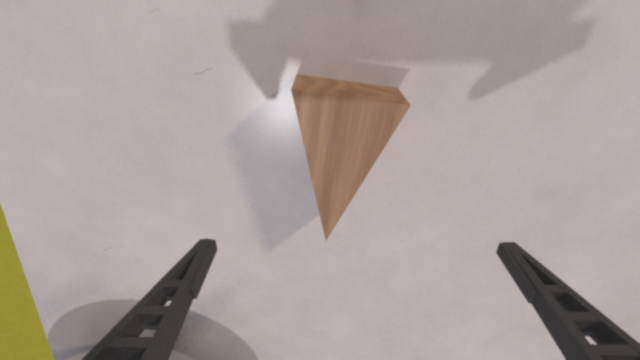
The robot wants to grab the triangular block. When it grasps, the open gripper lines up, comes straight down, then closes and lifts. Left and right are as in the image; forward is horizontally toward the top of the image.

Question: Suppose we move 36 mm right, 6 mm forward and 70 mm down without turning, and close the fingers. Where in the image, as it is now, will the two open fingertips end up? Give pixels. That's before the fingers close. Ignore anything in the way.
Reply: (326, 142) and (509, 143)

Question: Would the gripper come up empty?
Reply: Yes.
